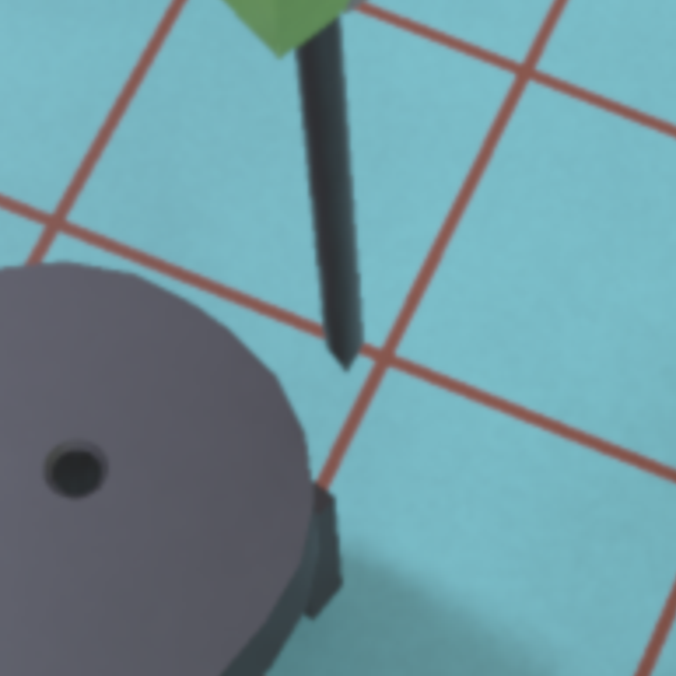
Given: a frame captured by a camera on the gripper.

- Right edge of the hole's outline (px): [100, 464]
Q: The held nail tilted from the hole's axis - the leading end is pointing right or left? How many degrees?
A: 0°
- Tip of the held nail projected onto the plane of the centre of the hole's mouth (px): [346, 371]
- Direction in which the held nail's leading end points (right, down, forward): [-0.05, 0.36, 0.93]
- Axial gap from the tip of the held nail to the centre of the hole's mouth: 0.2 mm
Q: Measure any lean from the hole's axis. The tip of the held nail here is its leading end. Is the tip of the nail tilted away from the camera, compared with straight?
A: No
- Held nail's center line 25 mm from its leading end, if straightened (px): [331, 118]
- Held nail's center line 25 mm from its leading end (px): [322, 91]
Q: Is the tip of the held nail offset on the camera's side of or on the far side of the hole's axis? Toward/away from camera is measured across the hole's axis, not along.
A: Far side
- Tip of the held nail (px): [346, 369]
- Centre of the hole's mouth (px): [75, 468]
